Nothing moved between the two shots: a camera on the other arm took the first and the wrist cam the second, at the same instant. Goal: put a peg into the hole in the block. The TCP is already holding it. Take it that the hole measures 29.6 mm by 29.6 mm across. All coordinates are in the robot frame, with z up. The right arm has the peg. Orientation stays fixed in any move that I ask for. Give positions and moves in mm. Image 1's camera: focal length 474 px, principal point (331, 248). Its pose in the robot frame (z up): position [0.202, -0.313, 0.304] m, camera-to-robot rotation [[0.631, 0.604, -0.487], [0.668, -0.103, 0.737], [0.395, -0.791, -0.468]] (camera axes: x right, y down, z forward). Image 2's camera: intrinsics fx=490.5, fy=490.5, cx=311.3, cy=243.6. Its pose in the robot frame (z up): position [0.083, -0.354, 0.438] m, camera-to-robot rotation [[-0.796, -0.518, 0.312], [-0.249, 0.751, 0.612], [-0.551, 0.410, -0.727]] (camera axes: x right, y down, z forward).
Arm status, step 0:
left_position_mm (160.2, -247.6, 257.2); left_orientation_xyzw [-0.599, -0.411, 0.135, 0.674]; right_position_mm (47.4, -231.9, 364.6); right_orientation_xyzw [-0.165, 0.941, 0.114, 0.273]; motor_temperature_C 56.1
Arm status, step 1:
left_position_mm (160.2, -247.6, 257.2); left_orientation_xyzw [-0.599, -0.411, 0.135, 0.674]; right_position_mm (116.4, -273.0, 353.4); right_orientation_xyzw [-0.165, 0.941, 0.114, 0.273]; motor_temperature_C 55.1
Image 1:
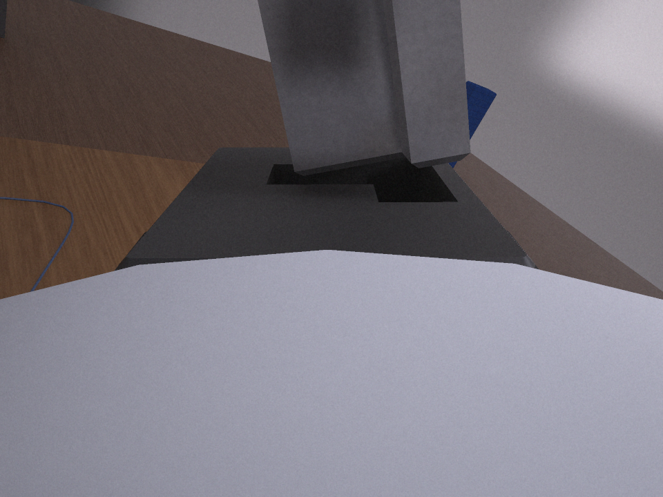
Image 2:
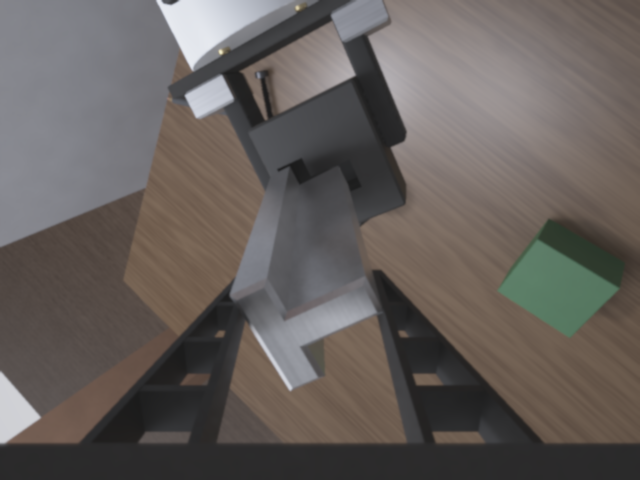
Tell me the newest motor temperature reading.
55.1 C

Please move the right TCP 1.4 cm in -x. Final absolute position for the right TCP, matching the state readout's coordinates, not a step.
(102.4, -273.0, 353.4)

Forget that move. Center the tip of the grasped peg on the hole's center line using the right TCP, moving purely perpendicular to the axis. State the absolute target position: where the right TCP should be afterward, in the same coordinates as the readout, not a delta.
(113.6, -274.1, 352.1)
